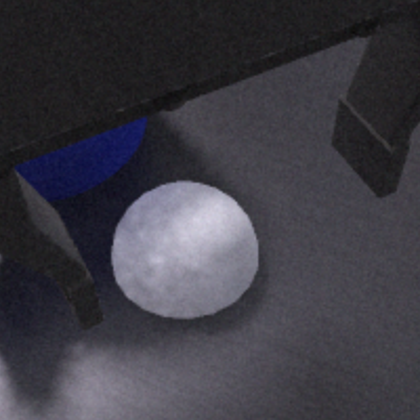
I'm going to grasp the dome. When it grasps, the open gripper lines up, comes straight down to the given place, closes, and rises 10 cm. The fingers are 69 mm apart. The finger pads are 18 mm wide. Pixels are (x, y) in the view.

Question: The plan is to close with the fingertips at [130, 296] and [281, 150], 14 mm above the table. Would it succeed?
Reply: No
